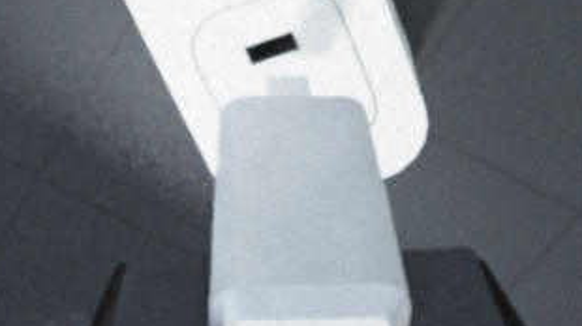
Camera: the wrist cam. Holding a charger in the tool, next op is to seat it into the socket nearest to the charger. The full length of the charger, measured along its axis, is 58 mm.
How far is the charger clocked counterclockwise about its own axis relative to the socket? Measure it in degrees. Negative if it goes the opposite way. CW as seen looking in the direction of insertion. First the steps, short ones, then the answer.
Across its tip, its midline runs from x=265, y=116 to x=307, y=115
Matched to the socket, that would run from x=266, y=122 to x=305, y=109
So it's rolled about 22° clockwise
So: -22
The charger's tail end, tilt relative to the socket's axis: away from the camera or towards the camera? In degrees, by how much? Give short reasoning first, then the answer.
If it were straight, the charger would be seen about 31° from end-on
It's seen about 31° from end-on
Its tail end leans 31 - 31 = 0°
So: 0 degrees
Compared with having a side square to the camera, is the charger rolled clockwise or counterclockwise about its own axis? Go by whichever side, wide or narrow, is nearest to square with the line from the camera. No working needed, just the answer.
clockwise
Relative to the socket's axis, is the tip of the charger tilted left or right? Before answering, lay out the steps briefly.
Tip at x=286, y=116
30 mm back along its center line: x=295, y=238
If it were straight, that would be at x=285, y=240
The difference has a component of 9.7 px right
At about 8.13 px/mm, that's 9.7 / 8.13 = 1.2 mm
Its tail end leans asin(1.2 / 30) = 2° that way, so its tip points left
So: left
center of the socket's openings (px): x=286, y=80
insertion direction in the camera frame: [0.04, -0.34, 0.94]
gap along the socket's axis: 10.8 mm
